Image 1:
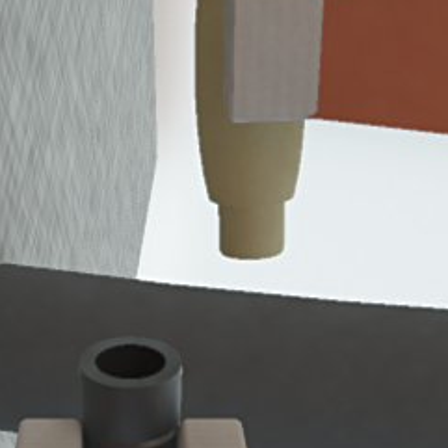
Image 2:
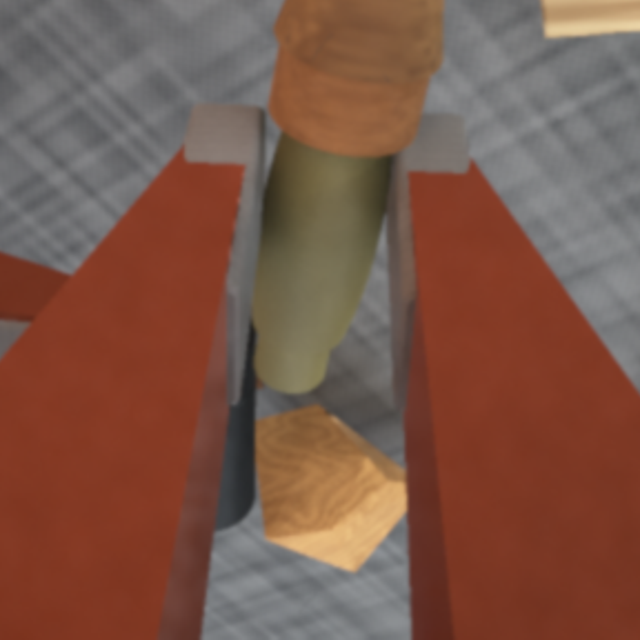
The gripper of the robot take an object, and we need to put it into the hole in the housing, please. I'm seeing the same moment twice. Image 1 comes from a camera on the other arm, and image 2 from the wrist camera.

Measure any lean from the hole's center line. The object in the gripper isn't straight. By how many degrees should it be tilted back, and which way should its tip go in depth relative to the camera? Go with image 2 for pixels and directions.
3°, tip away from the camera
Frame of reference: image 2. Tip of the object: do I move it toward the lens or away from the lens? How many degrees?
Away from the lens, 3°
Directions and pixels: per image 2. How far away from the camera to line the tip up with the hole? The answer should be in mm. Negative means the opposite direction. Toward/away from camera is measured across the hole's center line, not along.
17.8
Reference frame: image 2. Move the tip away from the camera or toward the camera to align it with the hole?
Away
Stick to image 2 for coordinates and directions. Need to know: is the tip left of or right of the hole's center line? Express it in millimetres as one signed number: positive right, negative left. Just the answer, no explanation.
10.8
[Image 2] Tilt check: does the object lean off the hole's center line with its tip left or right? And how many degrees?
Left, 8°
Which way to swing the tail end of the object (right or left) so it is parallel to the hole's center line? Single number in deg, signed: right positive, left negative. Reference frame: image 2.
-8
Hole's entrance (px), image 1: (130, 361)
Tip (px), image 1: (251, 251)
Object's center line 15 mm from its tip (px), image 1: (250, 141)
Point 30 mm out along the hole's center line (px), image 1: (130, 139)
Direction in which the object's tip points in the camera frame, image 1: [0.06, 0.92, 0.40]
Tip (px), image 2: (289, 368)
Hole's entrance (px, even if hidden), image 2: (208, 333)
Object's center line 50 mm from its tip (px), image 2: (364, 14)
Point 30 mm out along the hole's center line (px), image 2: (204, 162)
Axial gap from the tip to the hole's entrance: 10.5 mm
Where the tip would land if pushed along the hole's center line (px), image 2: (287, 426)
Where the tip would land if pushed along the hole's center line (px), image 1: (246, 319)
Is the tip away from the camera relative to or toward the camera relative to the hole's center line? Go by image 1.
Away
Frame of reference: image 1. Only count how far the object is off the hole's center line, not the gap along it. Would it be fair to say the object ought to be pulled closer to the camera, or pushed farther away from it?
pulled
